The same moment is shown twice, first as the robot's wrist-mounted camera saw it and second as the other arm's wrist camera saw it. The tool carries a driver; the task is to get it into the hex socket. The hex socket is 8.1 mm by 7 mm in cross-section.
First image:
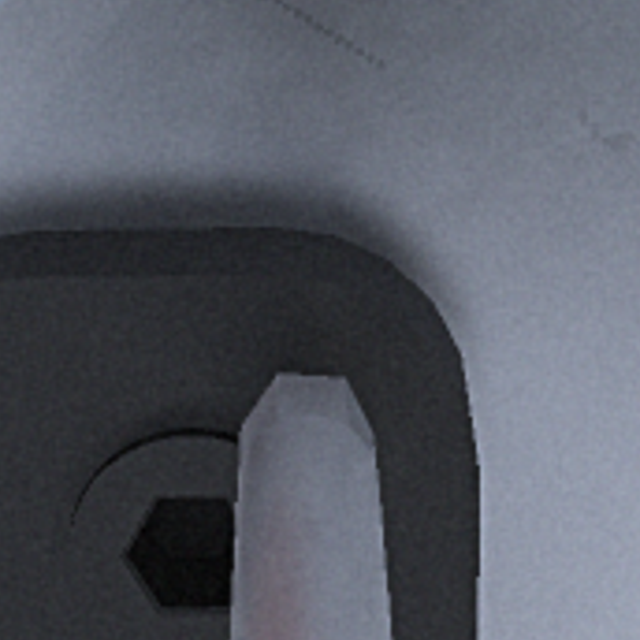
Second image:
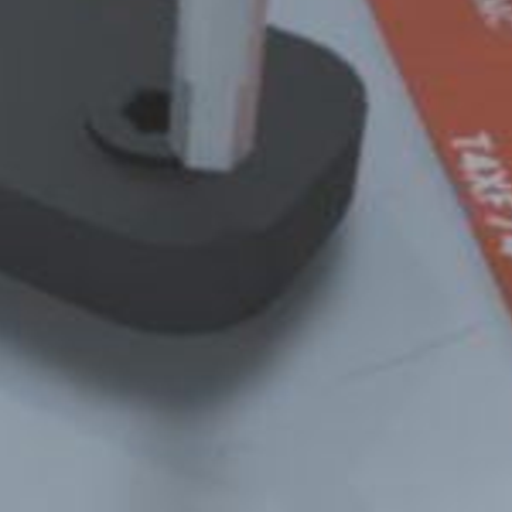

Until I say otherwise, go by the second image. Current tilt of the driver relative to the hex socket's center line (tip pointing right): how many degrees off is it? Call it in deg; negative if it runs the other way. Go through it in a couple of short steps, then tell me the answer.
Tip at [209, 150]
10 mm back along its center line: [217, 64]
If it were straight, that would be at [217, 63]
The difference has a component of 0.5 px right
At about 11.07 px/mm, that's 0.5 / 11.07 = 0.0 mm
Its rear end leans asin(0.0 / 10) = 0° that way
Answer: 0
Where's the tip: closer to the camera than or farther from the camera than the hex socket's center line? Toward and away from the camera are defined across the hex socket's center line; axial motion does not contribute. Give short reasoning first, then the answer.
The second image: tip at [209, 150], hex socket at [161, 110]
The first image: tip at [307, 428], hex socket at [193, 555]
Let g be the gap along the axis, d the offset away from the second image's camera, and s the offset to the right in the second image
s ≈ 4.9 mm
In the second image it looks -3.5 mm out along the axis: 0.81 g + 0.59 d - 0.01 s = -3.5
In the first image it looks 5.8 mm across the axis (right is positive): -0.83 d - 0.56 s = 5.8
Solving: g = 3.2 mm, d = -10.3 mm
Answer: closer
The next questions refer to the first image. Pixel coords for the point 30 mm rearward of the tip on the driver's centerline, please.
[310, 609]
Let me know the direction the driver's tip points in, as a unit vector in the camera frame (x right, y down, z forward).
[0.01, -0.35, 0.94]
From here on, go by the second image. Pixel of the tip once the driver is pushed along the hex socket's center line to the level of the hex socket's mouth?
[207, 177]
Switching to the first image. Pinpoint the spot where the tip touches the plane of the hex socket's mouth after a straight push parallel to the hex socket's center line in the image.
[307, 411]
